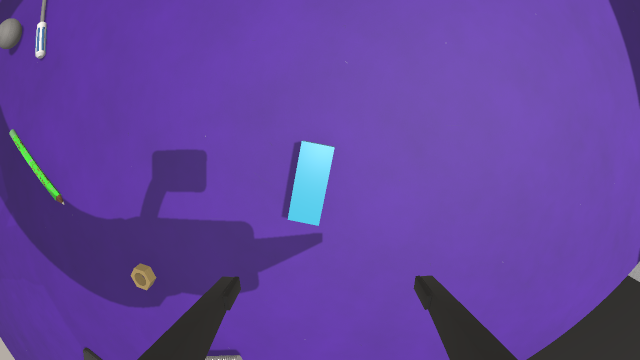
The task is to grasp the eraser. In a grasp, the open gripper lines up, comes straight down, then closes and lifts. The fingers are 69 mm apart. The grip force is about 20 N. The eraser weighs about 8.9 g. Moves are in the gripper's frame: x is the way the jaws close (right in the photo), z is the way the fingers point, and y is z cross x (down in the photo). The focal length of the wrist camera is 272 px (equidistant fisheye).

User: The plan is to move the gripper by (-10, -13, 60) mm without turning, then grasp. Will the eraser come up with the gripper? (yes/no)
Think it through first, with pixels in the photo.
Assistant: Open fingertips: (252, 210) and (370, 209)
Their height above the table: 23 mm
Way in: clear.
Between the pads: nothing. They close 12 mm short of it.
Answer: no

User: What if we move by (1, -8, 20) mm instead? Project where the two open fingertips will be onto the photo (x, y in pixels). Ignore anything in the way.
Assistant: (253, 244) and (406, 243)

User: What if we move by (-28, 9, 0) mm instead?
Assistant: (184, 293) and (344, 304)
